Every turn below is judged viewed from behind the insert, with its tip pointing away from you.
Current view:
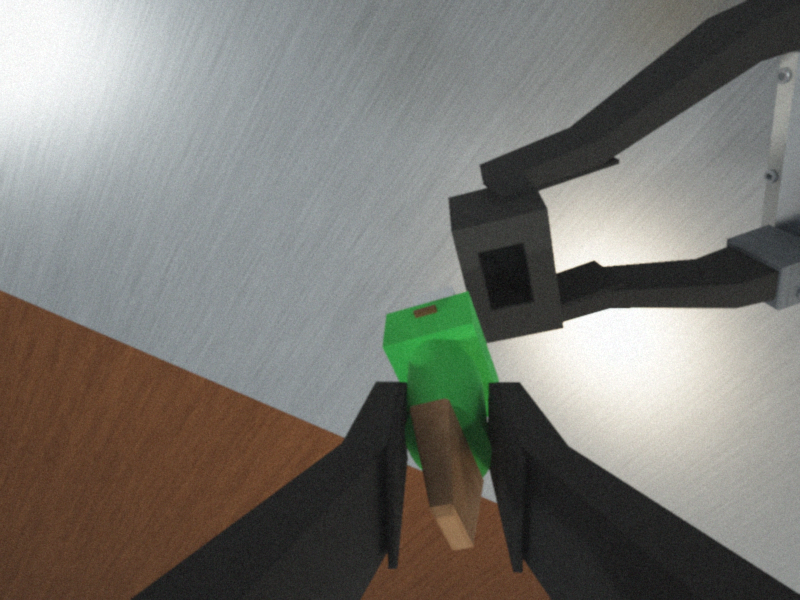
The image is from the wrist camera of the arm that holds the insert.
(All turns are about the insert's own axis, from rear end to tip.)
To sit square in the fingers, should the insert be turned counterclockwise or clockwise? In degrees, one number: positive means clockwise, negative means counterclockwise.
18
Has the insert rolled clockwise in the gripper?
no
